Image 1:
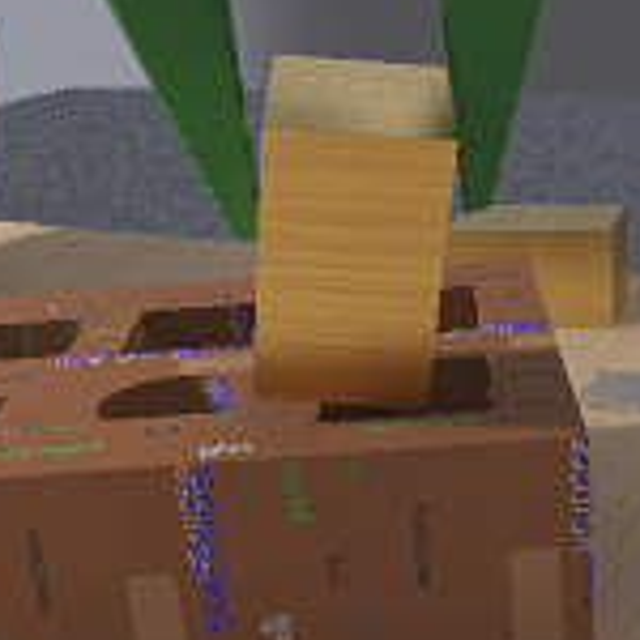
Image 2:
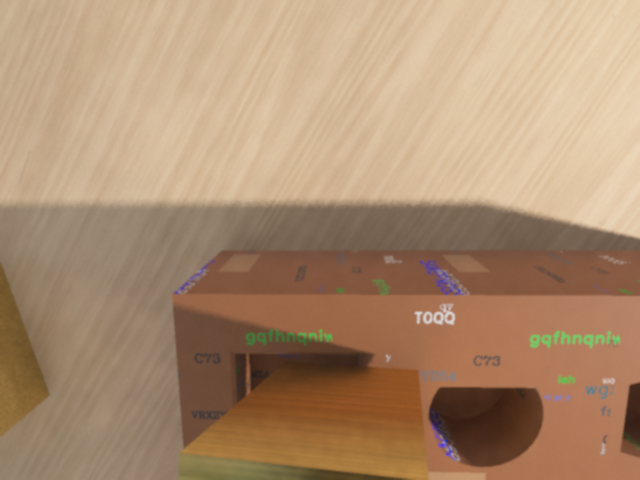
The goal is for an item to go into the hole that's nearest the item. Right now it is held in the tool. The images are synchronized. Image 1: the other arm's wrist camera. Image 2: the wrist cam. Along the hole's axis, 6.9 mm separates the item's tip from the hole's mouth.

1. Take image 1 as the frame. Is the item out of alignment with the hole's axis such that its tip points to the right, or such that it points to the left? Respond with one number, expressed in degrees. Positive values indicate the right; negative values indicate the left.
-9

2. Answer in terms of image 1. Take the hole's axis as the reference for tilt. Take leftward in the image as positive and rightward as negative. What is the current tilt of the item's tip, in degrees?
9°

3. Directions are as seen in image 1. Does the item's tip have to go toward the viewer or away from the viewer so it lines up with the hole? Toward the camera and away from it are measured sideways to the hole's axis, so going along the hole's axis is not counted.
toward

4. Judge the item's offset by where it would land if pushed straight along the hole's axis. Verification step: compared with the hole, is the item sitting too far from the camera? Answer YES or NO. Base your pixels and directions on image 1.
YES

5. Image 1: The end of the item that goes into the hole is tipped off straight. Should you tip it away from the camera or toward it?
toward

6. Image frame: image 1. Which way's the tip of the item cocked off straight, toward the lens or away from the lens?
Away

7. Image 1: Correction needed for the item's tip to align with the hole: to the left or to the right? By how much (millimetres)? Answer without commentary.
right, 14 mm

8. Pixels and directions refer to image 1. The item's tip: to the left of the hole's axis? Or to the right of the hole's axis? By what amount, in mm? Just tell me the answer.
left, 14 mm

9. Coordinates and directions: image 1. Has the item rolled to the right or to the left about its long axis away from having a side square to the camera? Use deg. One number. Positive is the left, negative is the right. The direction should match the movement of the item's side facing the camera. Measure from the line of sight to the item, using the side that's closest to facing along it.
-1
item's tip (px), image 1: [342, 357]
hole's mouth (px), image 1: [409, 383]
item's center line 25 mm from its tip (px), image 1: [350, 252]
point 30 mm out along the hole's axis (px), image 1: [398, 246]
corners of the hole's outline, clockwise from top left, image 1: [329, 362], [486, 350], [498, 408], [322, 420]
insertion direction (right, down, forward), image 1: [0.08, 0.92, 0.37]
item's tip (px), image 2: [349, 432]
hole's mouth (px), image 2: [299, 414]
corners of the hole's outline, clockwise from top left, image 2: [233, 355], [363, 356], [362, 471], [239, 469]
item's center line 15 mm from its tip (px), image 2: [341, 457]
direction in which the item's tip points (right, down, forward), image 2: [0.19, 0.04, 0.98]
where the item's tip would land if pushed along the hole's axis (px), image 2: [348, 417]
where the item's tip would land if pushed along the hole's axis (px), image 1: [345, 387]
